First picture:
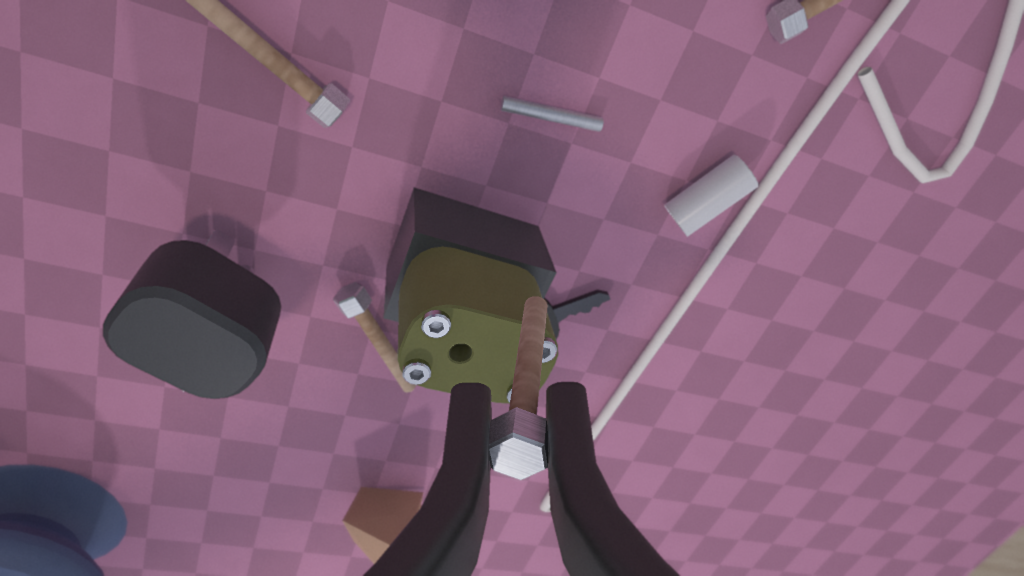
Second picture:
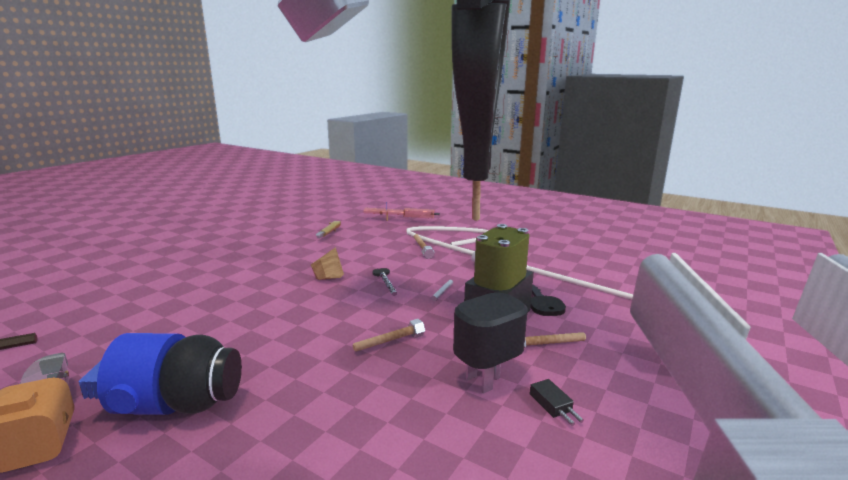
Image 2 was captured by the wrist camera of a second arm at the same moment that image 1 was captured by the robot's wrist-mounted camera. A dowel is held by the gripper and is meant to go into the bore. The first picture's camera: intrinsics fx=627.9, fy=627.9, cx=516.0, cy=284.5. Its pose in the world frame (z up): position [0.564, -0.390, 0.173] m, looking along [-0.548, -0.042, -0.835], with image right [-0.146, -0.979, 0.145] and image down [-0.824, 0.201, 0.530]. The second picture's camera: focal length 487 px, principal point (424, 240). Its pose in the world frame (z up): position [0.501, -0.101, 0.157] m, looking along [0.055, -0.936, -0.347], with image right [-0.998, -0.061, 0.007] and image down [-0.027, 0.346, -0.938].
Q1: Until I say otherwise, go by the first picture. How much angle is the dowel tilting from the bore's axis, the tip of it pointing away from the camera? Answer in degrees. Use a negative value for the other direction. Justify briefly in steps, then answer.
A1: If it were straight, the dowel would be seen about 36° from end-on
It's seen about 34° from end-on
Its tail end leans 36 - 34 = 2° toward the camera, so its tip points away from the camera
So: 2
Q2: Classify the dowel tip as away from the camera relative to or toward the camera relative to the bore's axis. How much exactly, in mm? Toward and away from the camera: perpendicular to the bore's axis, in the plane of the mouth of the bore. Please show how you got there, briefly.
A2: The first picture: tip at (536, 304), bore at (460, 353)
The second picture: tip at (475, 219), bore at (499, 238)
Let g be the gap along the axis, d the offset away from the first picture's camera, and s the offset to the right in the first picture
s ≈ 19.0 mm
In the first picture it looks -8.6 mm out along the axis: 0.62 g + 0.78 d - 0.08 s = -8.6
In the second picture it looks 11.2 mm out along the axis: 0.94 g + 0.03 d + 0.34 s = 11.2
Solving: g = 5.5 mm, d = -13.4 mm
So: toward, 13.4 mm
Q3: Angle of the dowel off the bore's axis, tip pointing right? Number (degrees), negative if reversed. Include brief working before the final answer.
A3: Tip at (536, 304)
30 mm back along its center line: (524, 397)
If it were straight, that would be at (565, 397)
The difference has a component of 39.6 px left
At about 5.61 px/mm, that's 39.6 / 5.61 = 7.1 mm
Its tail end leans asin(7.1 / 30) = 14° that way, so its tip points right
So: 14
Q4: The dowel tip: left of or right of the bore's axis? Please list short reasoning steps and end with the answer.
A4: Tip at (536, 304), bore at (460, 353)
Gap along the axis ≈ 5.6 mm
Pushed straight in, it lands at (531, 290)
Its miss has a component of 82.2 px right
Scale that way ≈ 4.34 px/mm
Offset = 82.2 / 4.34 = 18.9 mm
So: right
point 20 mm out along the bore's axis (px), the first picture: (467, 412)
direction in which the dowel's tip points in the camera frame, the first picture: [0.09, -0.53, 0.84]
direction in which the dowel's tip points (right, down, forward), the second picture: [0.05, 0.83, 0.55]
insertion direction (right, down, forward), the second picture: [-0.01, 0.94, 0.35]
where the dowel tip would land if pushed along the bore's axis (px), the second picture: (475, 227)
